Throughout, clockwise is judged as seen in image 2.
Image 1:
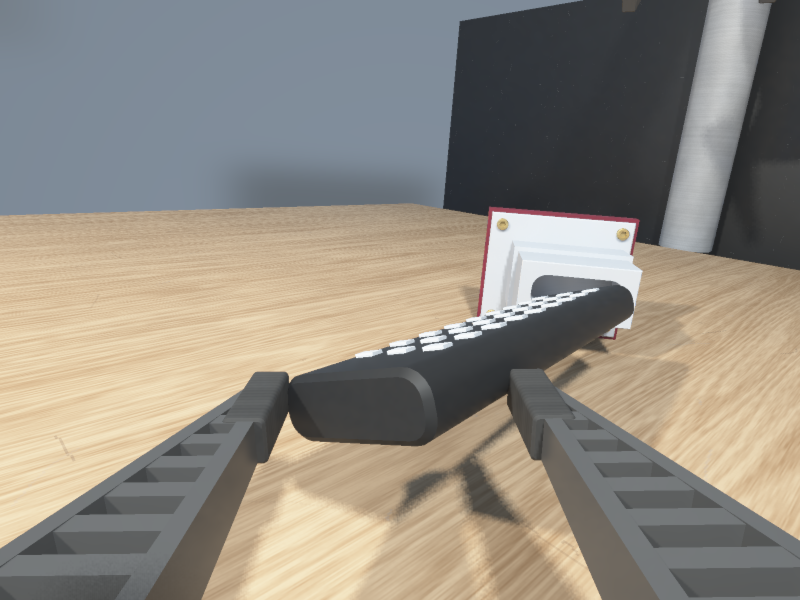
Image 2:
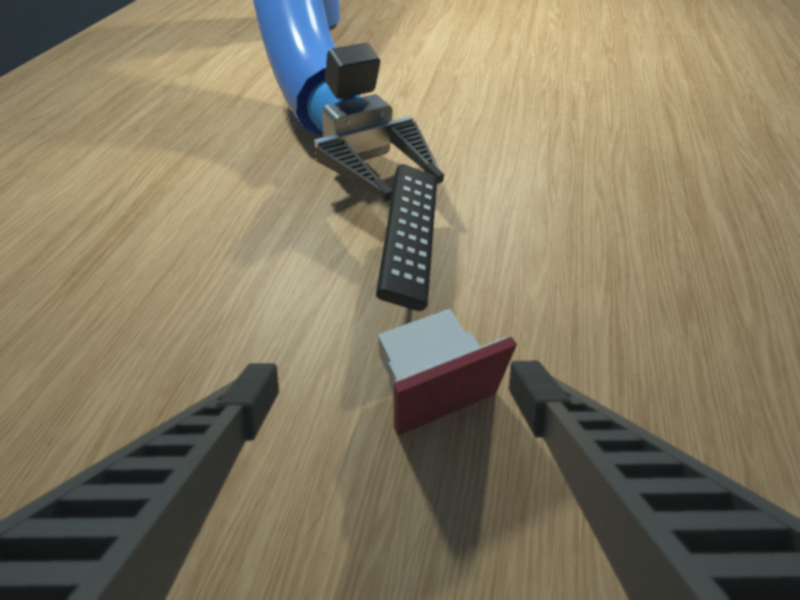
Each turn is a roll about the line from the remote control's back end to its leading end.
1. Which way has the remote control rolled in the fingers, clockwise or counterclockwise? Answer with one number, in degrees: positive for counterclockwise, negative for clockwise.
-13
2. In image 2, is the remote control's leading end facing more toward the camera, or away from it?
toward
